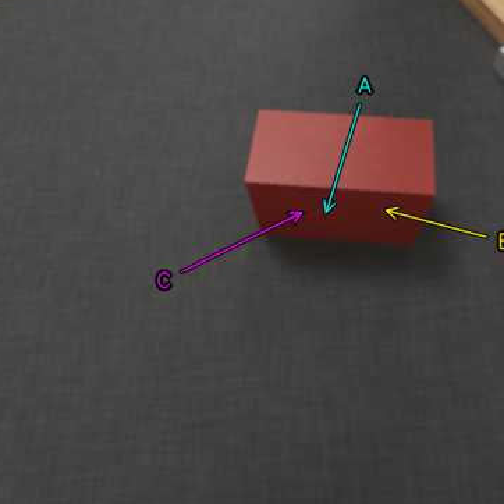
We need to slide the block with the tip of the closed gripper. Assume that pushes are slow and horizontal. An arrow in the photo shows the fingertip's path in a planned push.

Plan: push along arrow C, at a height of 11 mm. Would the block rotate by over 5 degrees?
Yes.
